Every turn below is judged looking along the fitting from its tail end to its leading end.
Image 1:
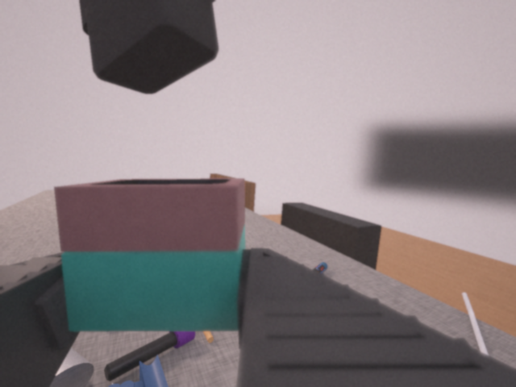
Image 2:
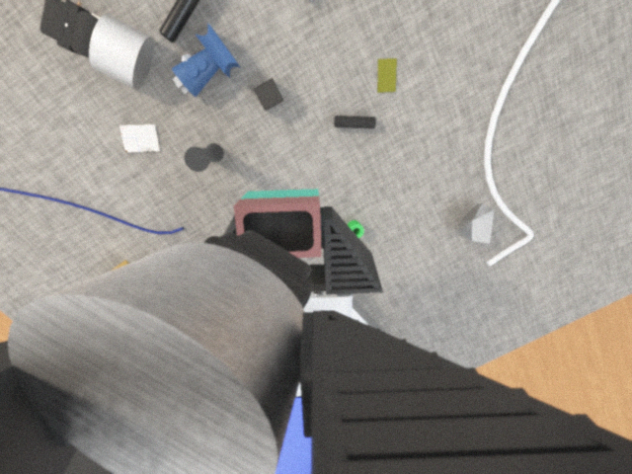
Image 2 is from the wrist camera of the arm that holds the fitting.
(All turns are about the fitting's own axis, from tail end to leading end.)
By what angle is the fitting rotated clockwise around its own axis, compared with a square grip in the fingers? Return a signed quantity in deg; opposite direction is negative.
32
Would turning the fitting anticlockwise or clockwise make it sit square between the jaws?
Anticlockwise
